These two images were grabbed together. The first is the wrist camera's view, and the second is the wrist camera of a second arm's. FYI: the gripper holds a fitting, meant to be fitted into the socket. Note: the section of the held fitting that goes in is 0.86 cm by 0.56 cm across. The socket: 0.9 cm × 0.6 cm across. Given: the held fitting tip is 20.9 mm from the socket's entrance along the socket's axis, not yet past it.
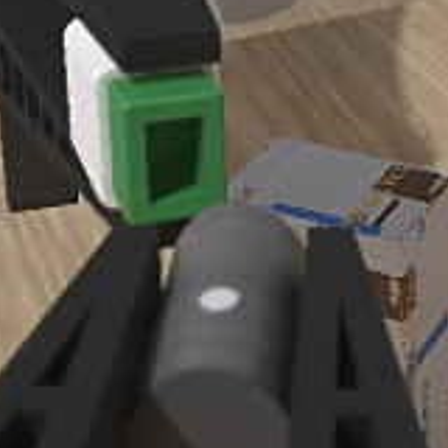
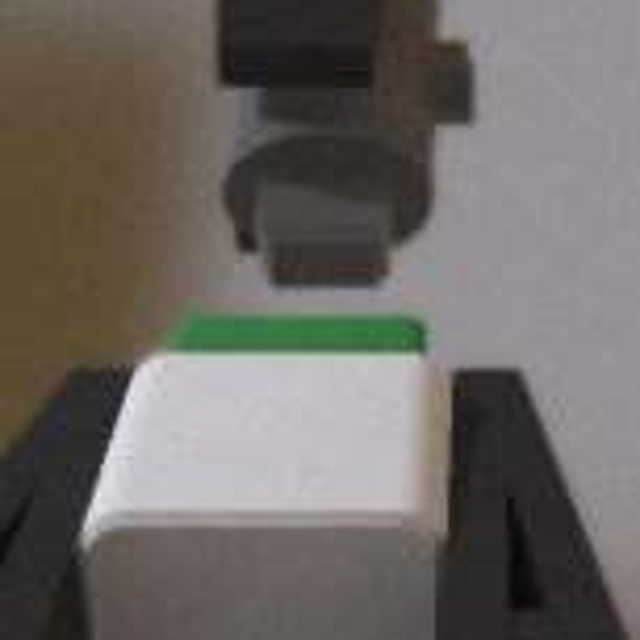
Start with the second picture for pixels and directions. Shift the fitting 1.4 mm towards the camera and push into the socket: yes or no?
No. Tilt the fitting's tail end 3° right and 20° away from the camera, pivoting on its tip. Then make that move, and slide it straight in.

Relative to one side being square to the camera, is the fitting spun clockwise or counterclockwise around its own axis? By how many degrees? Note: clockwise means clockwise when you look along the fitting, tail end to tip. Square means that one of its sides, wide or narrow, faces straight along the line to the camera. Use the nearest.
Clockwise, 7°

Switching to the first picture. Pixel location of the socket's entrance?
(175, 160)

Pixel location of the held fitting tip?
(246, 243)

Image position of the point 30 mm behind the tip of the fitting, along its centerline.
(212, 444)

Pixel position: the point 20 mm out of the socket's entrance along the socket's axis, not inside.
(229, 247)

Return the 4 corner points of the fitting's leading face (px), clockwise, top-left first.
(221, 209), (270, 210), (271, 276), (223, 275)

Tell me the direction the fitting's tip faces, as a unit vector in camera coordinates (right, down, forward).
[0.01, -0.38, 0.92]

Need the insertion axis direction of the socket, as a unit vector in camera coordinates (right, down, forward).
[-0.34, -0.36, 0.87]

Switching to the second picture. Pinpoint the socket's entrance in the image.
(305, 398)

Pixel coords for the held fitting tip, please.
(322, 266)

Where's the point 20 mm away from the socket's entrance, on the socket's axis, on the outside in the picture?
(329, 252)

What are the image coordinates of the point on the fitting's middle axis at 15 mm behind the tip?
(335, 114)

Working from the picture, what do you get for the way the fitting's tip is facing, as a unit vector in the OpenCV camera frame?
[-0.01, 0.68, -0.73]

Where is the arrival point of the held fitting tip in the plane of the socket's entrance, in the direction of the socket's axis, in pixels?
(295, 419)

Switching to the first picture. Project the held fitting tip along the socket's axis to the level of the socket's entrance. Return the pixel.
(188, 153)

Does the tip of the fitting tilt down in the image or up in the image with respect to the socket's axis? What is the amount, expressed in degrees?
0°

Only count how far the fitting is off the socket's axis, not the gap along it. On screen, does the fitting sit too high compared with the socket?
Yes

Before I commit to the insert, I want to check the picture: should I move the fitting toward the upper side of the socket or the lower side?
Move it toward the lower side in the picture.
